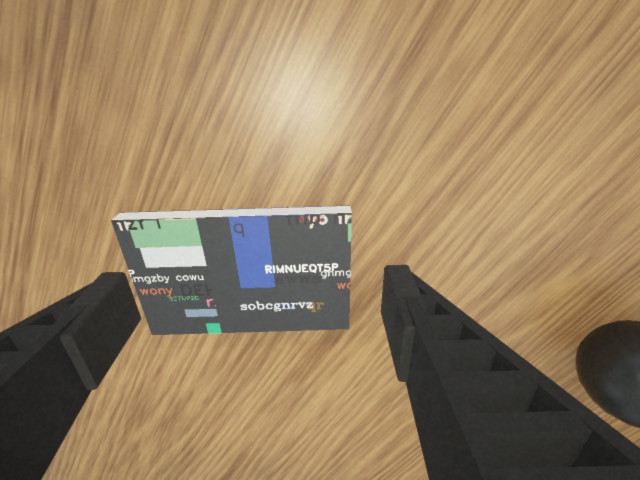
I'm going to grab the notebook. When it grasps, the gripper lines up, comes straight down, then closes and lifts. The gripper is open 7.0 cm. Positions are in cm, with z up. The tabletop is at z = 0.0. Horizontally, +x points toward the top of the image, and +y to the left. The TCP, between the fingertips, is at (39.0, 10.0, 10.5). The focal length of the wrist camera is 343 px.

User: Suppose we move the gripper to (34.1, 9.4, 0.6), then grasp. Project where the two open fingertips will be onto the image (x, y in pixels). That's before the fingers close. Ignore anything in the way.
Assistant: (241, 257) and (357, 254)

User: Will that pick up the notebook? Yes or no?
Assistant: No

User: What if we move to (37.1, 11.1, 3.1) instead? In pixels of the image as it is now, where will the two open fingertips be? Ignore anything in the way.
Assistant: (188, 233) and (330, 229)

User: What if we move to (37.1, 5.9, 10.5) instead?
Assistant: (281, 341) and (507, 335)
